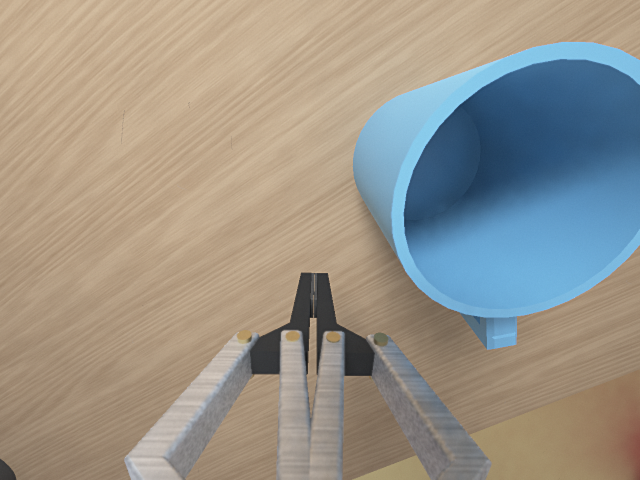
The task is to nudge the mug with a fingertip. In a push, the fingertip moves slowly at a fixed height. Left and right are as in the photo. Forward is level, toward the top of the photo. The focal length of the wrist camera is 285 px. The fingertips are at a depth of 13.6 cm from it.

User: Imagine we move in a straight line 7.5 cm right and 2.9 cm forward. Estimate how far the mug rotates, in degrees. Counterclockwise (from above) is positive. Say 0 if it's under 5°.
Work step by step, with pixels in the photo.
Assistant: The push goes from (314, 281) to (484, 222).
In the photo, it goes mostly right.
The center of mass is at (447, 186). Projected to the push's height, it's at (464, 194).
The push's line passes below the center of mass.
Pushing right, below the center of mass, turns it counterclockwise.
Answer: 44

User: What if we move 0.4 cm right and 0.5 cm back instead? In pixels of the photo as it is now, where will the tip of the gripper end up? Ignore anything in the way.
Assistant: (322, 290)
